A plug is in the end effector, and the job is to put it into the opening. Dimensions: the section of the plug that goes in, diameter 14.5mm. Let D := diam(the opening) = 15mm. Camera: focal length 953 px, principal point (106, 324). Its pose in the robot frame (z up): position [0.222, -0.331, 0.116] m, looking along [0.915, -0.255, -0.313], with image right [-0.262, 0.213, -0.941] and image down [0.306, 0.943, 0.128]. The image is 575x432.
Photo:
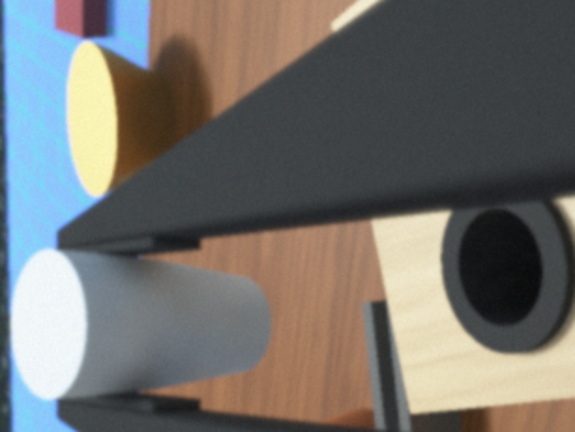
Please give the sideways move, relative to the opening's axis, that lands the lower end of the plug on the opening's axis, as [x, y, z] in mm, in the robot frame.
[-3.8, -1.6, 0.0]
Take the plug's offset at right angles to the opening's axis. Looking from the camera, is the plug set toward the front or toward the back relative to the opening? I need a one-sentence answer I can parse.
It is set toward the back.
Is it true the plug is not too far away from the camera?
No
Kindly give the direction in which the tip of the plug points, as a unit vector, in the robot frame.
[0.28, 0.04, -0.96]
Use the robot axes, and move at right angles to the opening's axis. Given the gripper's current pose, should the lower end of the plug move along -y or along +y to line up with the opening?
-y
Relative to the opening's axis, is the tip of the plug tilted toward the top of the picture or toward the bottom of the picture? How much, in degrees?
6.4° down
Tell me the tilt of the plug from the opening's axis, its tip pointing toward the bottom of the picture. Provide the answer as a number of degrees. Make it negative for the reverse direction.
6.4
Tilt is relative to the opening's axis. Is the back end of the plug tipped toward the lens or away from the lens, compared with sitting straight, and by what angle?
Toward the lens, 15.3°
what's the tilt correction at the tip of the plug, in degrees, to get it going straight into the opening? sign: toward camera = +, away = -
+15.3°
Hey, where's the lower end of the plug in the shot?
(238, 324)
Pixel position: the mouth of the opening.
(498, 267)
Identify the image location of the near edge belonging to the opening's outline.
(542, 260)
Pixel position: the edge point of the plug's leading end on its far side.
(207, 326)
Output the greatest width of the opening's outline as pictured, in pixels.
119
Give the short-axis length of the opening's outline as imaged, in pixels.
84
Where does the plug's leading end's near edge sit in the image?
(271, 321)
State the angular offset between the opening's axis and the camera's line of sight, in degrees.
49.2
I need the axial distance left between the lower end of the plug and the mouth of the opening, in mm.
35.4
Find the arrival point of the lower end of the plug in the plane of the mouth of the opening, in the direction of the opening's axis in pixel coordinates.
(483, 289)
